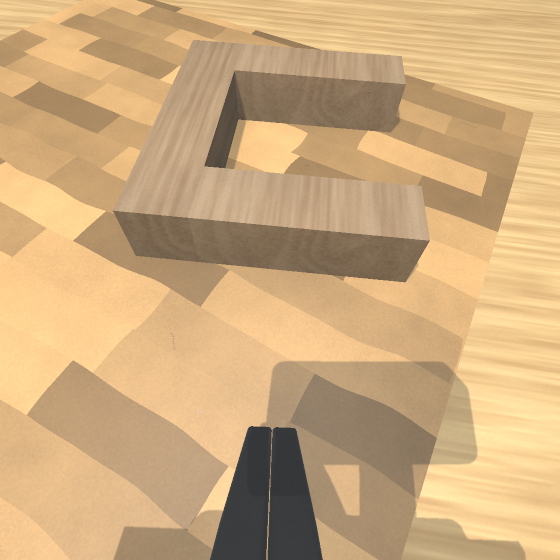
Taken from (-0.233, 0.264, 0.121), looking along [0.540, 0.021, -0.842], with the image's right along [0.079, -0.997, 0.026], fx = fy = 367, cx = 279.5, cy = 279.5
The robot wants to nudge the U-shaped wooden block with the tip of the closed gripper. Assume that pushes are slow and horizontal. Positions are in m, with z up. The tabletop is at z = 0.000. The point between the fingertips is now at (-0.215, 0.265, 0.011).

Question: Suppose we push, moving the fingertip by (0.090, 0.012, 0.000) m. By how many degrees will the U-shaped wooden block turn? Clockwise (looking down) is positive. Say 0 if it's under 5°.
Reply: 0
